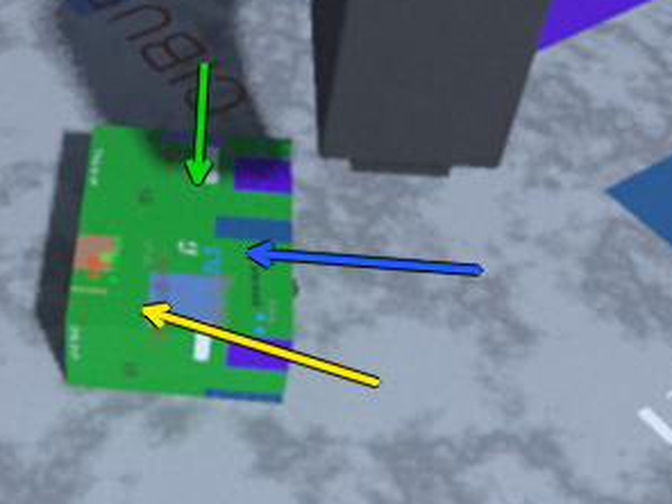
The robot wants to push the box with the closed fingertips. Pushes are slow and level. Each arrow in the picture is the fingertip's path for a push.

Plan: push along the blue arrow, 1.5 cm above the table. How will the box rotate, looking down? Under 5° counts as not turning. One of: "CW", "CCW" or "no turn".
no turn

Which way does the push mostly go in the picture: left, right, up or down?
left

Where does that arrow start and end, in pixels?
From [477, 270] to [250, 253]
